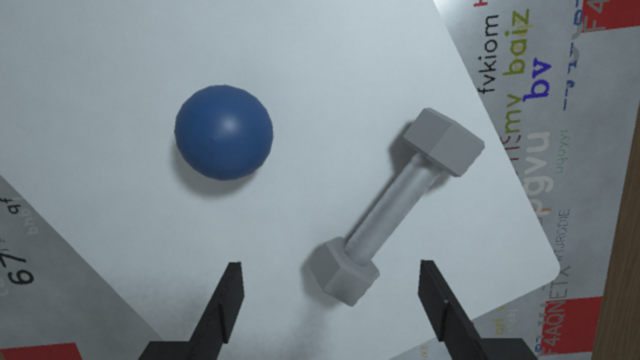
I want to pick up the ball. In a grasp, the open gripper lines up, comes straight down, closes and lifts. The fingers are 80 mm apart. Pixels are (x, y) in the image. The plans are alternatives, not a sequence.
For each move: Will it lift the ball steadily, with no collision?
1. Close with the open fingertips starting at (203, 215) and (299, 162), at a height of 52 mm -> No
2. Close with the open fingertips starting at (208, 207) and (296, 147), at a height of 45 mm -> No
